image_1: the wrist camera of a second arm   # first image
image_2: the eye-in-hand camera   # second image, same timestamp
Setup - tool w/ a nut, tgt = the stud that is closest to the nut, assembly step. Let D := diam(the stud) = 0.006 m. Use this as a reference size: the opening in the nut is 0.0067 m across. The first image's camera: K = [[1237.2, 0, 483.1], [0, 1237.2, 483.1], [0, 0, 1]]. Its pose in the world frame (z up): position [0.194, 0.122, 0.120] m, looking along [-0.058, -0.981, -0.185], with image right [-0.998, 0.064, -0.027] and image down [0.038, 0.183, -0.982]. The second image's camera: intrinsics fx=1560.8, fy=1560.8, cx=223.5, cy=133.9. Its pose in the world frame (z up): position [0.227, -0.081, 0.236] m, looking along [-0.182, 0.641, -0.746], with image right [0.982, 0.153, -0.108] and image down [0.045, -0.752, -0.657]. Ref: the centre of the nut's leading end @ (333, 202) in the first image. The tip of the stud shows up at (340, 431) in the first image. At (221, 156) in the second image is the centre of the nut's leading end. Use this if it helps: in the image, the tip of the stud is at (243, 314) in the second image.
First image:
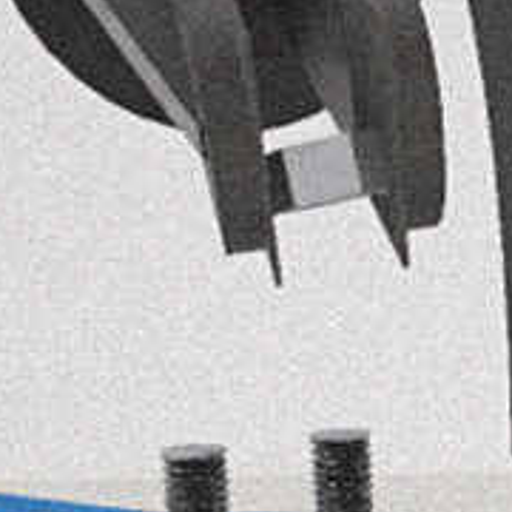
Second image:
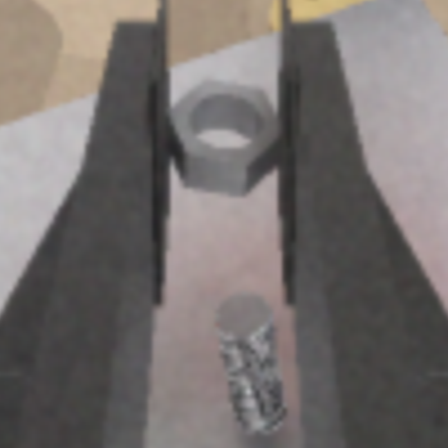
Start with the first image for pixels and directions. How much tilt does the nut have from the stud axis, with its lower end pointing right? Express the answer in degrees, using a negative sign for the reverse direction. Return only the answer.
11

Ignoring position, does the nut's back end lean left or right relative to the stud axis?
left

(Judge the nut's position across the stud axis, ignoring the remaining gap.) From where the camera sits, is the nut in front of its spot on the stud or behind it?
in front

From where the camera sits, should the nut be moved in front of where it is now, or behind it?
behind

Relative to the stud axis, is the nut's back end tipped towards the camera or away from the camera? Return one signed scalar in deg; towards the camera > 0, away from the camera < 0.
0
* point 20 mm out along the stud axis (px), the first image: (329, 210)
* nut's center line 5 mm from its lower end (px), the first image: (319, 144)
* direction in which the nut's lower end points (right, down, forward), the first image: [0.21, 0.95, 0.21]
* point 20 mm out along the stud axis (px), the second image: (222, 191)
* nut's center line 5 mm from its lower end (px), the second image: (226, 121)
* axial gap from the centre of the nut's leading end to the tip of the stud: 20.5 mm
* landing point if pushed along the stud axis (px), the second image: (242, 282)
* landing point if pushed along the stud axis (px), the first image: (344, 437)

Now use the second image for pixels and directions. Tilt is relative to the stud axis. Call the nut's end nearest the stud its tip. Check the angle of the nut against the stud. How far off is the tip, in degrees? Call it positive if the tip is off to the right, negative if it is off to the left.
-11°

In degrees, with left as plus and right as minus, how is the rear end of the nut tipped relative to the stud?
-11°
